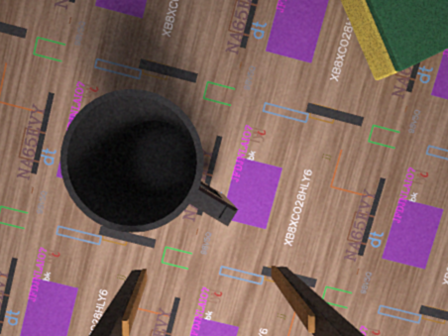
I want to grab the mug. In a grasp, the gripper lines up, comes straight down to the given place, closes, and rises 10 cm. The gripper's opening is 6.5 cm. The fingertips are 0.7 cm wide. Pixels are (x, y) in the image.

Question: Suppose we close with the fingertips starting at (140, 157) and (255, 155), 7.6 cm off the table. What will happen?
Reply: It's held firmly, and lifts cleanly.
